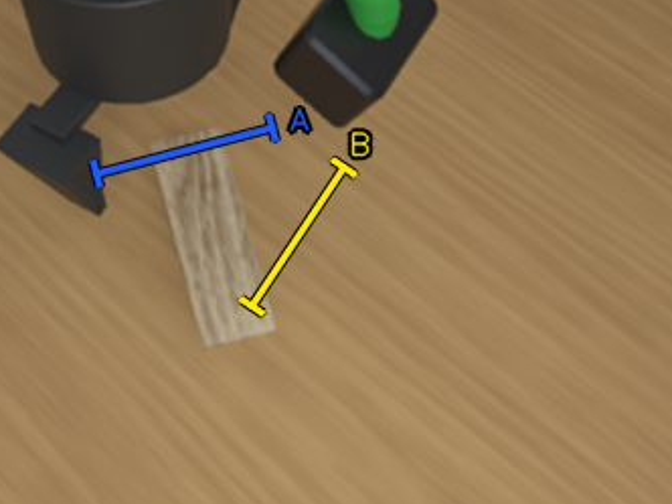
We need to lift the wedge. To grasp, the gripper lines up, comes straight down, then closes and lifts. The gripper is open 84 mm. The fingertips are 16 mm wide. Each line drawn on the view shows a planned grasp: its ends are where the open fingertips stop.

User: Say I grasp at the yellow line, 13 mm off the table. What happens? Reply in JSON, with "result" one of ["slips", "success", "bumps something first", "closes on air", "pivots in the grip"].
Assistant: {"result": "closes on air"}
